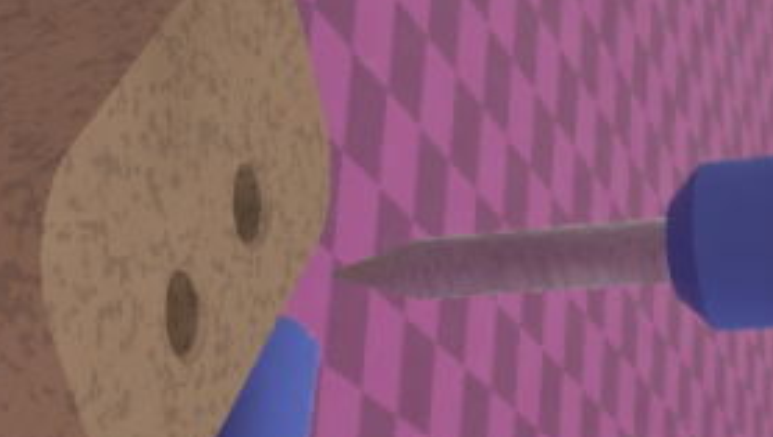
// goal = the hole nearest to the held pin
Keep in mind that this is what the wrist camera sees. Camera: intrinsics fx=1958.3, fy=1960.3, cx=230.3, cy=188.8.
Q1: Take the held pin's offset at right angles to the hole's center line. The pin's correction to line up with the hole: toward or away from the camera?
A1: Away
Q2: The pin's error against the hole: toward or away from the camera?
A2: Toward
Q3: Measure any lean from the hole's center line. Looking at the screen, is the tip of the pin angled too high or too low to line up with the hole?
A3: Too low
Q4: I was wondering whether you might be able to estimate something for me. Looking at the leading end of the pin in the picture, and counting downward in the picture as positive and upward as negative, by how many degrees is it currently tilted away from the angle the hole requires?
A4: +3°
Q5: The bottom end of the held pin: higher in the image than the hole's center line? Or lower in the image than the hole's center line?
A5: higher
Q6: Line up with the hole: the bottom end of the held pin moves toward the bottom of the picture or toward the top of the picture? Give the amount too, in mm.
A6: down, 2 mm
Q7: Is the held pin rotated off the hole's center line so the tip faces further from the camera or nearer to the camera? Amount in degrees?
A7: 0 degrees
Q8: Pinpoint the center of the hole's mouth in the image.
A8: x=188, y=313
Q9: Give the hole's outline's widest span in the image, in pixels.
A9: 86 px
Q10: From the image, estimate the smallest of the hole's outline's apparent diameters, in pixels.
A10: 37 px
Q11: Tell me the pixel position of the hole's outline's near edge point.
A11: x=169, y=313
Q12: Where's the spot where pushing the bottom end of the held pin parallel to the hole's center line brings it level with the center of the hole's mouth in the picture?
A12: x=168, y=278
